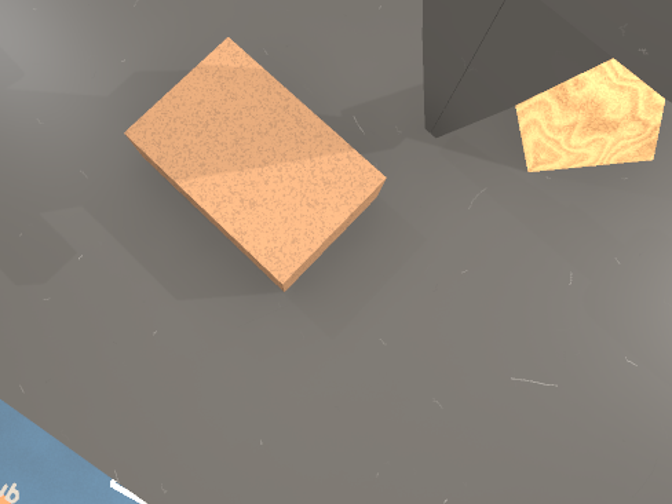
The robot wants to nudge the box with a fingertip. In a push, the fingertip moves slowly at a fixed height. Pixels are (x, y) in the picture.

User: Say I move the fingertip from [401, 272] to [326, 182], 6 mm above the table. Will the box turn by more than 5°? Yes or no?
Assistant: Yes
